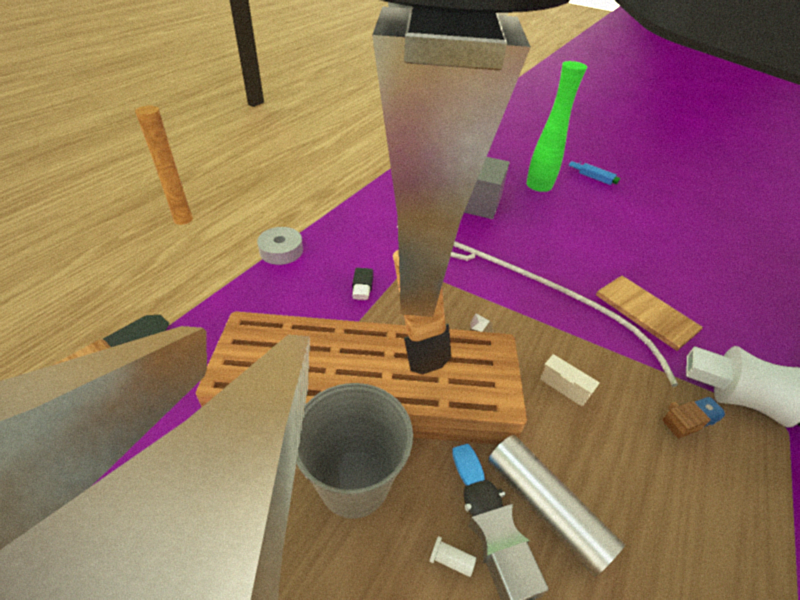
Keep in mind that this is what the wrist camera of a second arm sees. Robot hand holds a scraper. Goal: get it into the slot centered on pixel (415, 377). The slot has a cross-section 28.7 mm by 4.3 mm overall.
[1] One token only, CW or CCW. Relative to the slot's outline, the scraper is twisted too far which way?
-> CCW

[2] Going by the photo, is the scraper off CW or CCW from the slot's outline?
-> It's off 21° CCW.

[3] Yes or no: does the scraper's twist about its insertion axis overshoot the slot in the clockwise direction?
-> No

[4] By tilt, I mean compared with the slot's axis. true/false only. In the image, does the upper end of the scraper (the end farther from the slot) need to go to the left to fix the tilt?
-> false

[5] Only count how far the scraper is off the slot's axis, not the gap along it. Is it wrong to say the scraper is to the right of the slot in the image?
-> No

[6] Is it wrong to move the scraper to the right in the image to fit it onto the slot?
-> Yes

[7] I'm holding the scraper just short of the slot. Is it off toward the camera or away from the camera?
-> It's off toward the camera.

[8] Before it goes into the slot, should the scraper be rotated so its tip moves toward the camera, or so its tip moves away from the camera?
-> It should be rotated so its tip moves toward the camera.

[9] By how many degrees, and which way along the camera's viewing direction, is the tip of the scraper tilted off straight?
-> 5° away from the camera

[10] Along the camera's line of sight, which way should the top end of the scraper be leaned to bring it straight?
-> Away from the camera

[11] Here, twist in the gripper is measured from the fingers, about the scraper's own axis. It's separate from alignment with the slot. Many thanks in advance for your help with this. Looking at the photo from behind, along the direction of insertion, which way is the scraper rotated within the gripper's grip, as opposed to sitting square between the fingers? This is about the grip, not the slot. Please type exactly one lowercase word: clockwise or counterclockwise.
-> counterclockwise
